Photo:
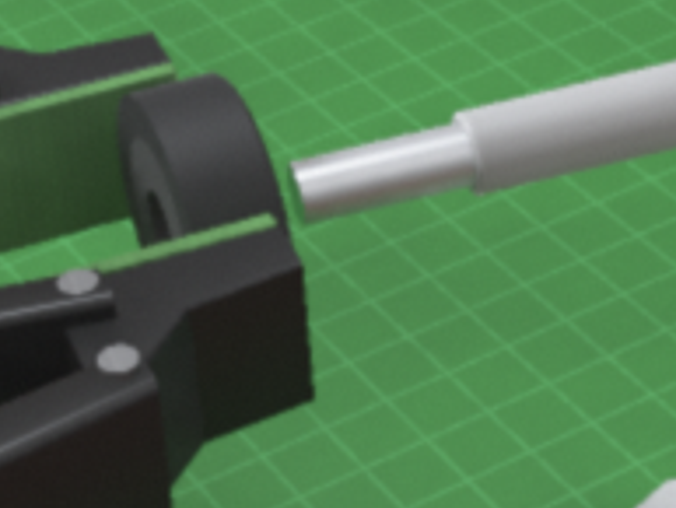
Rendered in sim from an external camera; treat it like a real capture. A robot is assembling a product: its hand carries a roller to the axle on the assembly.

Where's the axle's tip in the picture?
[295, 194]

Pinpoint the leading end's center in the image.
[251, 202]

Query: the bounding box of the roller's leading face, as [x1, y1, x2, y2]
[205, 71, 300, 334]

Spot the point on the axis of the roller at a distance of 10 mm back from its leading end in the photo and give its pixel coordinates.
[175, 223]

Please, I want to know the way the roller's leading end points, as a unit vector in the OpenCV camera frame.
[0.95, -0.25, 0.19]

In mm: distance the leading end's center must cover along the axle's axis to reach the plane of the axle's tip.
5.3 mm

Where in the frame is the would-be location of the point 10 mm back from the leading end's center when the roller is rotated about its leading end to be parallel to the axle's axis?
[173, 220]

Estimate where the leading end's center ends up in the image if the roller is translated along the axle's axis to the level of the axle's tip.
[292, 192]

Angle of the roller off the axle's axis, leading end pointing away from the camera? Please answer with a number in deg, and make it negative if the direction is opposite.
4

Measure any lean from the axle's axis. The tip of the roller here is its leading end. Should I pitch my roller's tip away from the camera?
No.

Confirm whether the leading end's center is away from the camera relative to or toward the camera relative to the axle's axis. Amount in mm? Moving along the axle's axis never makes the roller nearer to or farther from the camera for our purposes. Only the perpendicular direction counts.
Can't tell exactly from this view: somewhere between 2.0 mm toward and 9.0 mm away. I'd look again from closer, or from another side.
